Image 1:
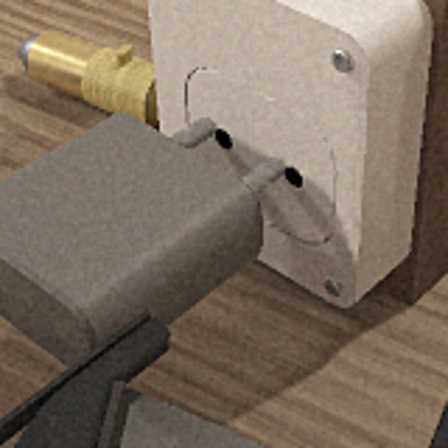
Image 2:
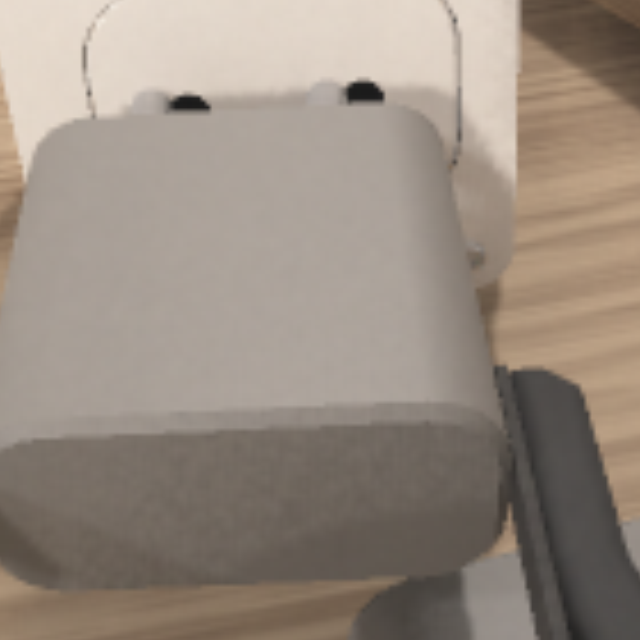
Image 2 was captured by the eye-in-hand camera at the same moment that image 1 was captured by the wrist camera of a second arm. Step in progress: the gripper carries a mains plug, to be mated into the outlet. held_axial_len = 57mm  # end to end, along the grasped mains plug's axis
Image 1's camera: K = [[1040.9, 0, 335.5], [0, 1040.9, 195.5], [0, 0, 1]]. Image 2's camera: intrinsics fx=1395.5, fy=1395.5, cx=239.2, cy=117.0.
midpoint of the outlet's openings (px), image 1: (257, 157)
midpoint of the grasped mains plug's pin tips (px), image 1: (242, 145)
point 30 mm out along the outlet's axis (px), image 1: (148, 232)
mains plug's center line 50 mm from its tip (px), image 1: (46, 276)
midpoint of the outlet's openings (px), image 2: (275, 105)
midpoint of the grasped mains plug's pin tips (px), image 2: (238, 99)
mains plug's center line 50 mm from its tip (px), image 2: (240, 442)
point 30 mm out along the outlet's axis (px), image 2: (282, 284)
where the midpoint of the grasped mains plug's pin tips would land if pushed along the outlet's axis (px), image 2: (238, 98)
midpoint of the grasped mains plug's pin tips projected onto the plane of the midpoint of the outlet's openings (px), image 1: (243, 144)
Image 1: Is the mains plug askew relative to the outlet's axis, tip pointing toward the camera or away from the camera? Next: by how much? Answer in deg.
0°
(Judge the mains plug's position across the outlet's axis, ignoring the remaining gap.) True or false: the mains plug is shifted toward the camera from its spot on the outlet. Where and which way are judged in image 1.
False
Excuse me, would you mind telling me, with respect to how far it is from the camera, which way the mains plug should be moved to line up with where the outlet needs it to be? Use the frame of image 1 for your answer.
Nearer the camera
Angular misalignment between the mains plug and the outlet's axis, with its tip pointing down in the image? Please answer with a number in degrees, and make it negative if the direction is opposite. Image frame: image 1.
0
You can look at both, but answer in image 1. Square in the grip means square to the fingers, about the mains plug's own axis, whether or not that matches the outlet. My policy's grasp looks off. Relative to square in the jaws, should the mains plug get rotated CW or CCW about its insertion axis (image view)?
CW
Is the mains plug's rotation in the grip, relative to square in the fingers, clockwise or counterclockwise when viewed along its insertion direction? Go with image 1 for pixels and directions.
Counterclockwise
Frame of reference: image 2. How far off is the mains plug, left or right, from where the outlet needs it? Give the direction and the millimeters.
4 mm left
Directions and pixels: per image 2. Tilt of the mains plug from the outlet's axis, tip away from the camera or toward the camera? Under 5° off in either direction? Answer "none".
none
